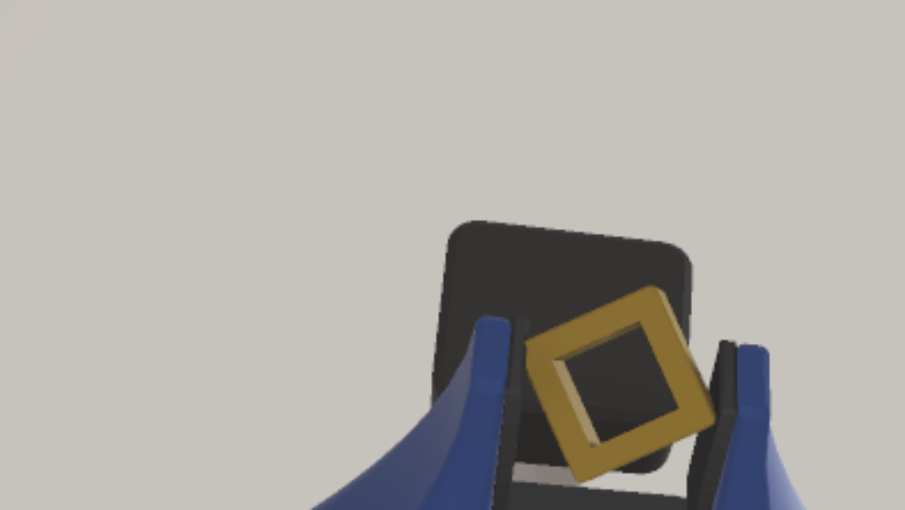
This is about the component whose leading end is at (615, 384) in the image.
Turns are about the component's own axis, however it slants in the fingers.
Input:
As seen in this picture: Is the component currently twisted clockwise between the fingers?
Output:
No

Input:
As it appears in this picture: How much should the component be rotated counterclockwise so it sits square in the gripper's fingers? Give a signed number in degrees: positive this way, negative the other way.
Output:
-30
